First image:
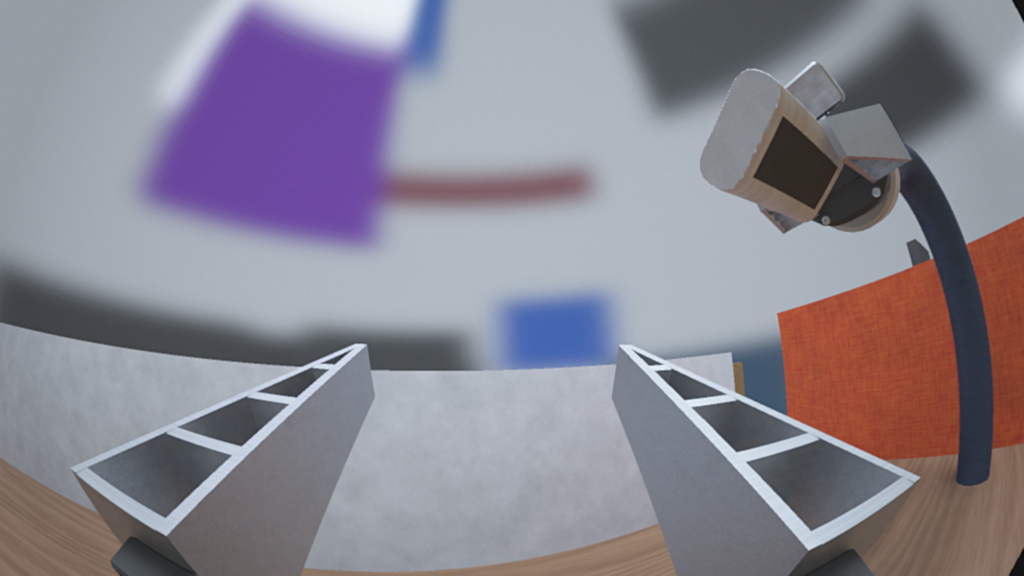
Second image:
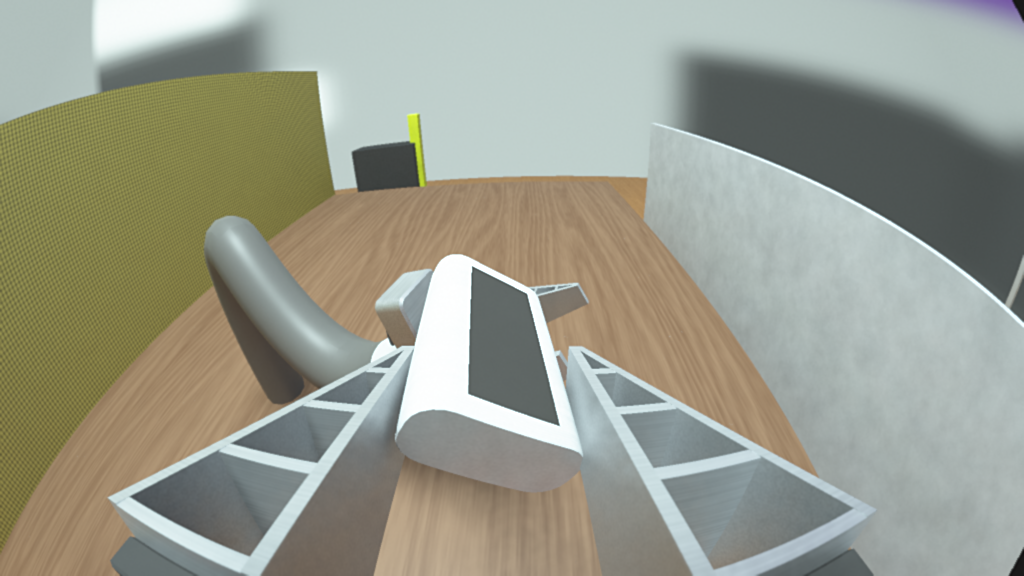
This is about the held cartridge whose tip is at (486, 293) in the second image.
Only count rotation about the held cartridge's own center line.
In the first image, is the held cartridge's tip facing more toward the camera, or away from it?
Toward
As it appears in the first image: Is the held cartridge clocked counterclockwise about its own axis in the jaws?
Yes
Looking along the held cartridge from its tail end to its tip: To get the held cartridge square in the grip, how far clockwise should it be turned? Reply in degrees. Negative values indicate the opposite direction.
-30.3
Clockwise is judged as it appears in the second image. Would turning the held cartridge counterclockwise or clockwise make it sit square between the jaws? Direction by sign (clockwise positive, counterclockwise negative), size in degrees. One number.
-30.3
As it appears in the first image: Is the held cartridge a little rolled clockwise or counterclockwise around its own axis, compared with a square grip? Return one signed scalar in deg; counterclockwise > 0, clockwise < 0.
30.3
